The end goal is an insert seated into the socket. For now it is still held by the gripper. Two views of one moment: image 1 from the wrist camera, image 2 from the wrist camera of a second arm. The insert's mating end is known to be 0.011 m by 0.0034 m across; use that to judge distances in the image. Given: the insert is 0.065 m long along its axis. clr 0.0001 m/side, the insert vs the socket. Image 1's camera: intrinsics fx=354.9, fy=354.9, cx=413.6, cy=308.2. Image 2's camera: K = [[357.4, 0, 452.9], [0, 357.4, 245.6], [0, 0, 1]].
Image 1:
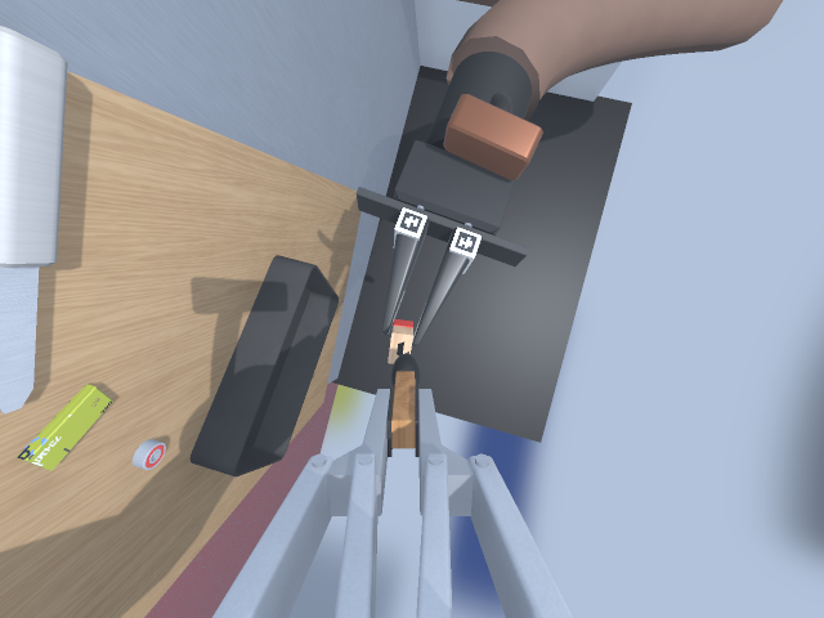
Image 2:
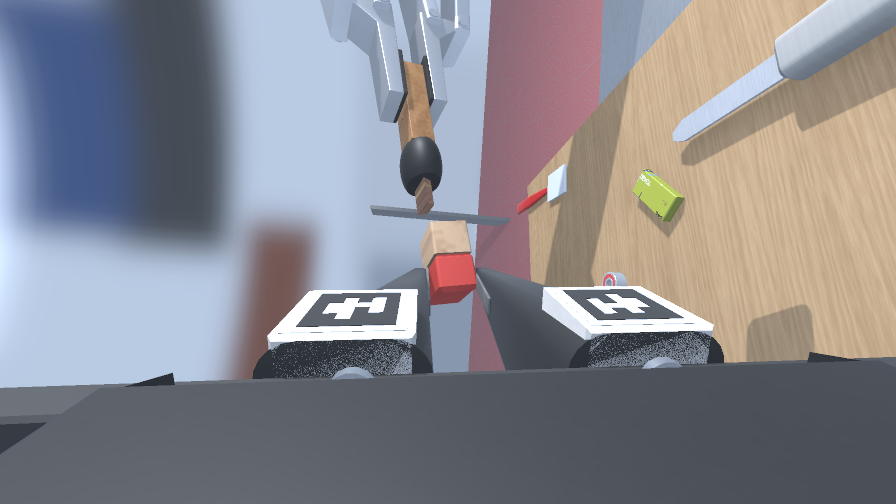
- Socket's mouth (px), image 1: (400, 349)
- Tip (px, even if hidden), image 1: (406, 359)
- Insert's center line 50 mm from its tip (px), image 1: (404, 411)
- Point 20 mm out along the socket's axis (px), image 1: (399, 365)
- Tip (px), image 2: (426, 209)
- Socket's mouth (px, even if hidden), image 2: (441, 233)
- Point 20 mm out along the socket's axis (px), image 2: (434, 185)
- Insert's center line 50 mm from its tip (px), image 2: (411, 103)
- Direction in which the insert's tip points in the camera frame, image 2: [0.15, 0.93, -0.35]
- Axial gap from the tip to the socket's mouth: 10.3 mm
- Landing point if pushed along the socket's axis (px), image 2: (430, 234)
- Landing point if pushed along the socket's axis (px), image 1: (406, 351)
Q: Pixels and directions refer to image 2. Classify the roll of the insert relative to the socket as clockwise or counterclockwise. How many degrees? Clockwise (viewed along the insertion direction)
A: Counterclockwise, 8 degrees
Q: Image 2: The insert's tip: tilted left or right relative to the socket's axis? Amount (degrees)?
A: 0 degrees
